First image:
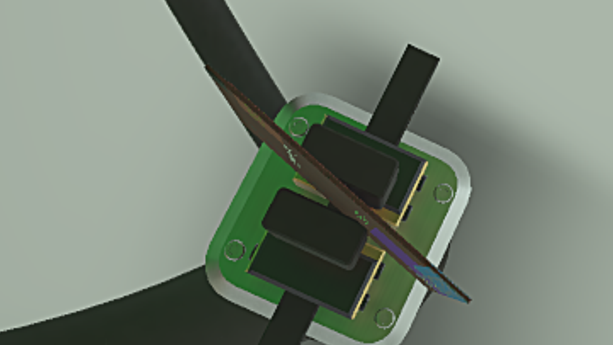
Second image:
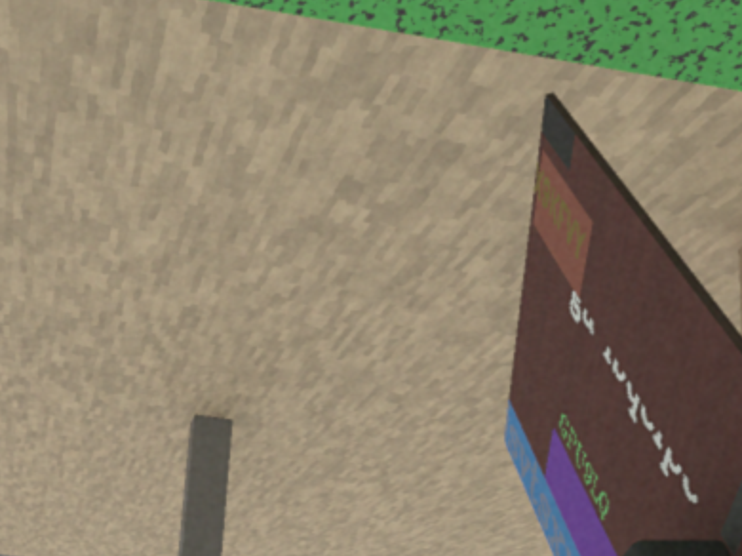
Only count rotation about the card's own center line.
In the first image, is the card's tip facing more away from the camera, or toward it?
Toward
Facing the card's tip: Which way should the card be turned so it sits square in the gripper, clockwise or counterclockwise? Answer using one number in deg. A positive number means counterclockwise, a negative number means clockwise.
17
